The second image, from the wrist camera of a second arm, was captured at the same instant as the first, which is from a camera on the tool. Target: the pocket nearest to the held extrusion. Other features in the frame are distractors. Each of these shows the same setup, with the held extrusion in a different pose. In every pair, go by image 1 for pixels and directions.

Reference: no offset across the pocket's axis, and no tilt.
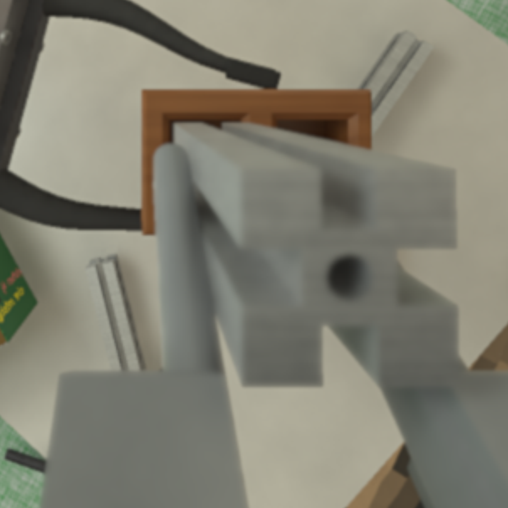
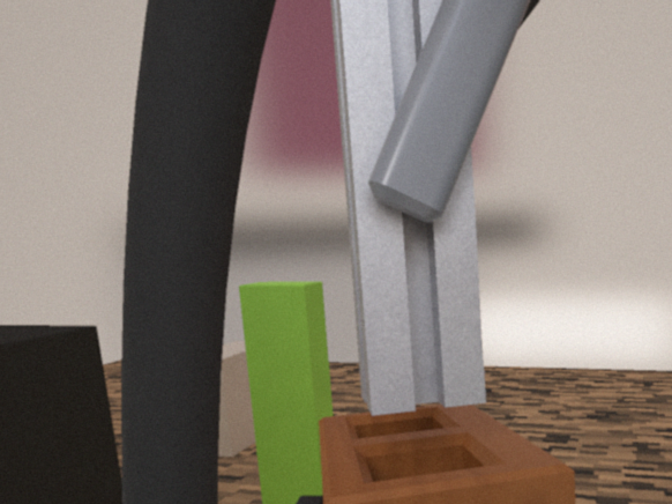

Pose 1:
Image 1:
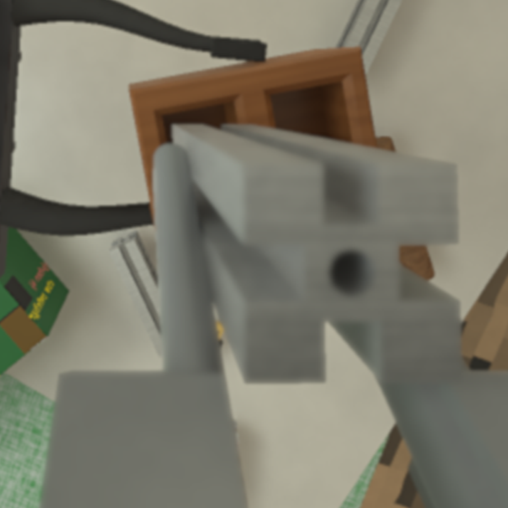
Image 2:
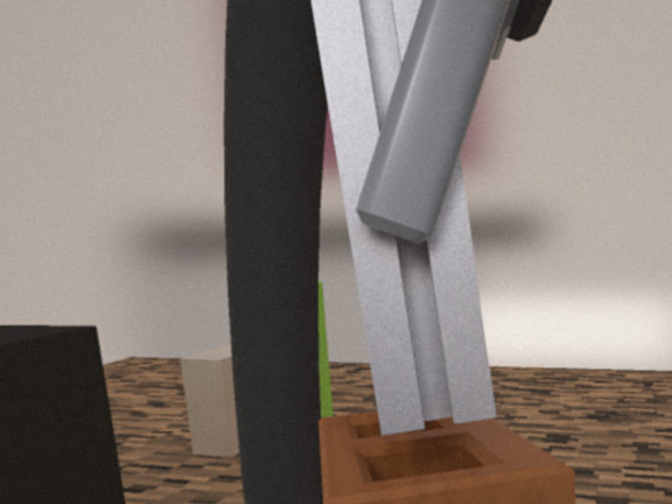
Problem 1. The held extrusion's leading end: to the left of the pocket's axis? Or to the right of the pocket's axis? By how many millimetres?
Right, 0.3 mm

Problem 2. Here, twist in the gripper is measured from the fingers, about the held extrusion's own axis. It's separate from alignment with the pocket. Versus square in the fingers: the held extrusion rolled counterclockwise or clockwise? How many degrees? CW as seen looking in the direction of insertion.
0.0 degrees

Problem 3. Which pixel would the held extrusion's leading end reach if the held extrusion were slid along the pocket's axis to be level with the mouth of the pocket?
x=206, y=156
